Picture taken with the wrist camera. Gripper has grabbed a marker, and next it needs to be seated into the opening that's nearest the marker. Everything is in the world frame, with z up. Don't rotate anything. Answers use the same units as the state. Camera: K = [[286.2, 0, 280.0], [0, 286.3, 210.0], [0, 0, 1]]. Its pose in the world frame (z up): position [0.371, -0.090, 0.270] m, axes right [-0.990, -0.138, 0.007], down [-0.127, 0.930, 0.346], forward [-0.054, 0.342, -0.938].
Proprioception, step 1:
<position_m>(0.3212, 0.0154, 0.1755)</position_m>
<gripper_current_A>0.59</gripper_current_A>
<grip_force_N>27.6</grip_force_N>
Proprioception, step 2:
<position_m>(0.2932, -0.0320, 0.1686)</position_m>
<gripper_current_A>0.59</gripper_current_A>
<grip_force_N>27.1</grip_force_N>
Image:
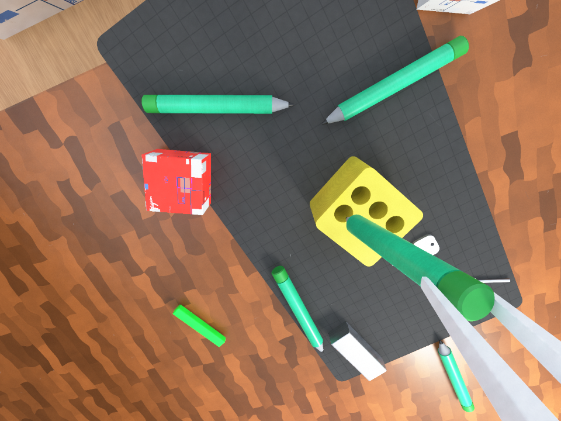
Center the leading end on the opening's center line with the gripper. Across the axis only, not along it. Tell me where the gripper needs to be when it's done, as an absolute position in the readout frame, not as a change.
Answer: (0.2932, -0.0320, 0.1686)

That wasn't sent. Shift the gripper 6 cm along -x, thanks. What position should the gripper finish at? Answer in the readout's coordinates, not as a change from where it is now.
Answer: (0.2332, -0.0320, 0.1686)
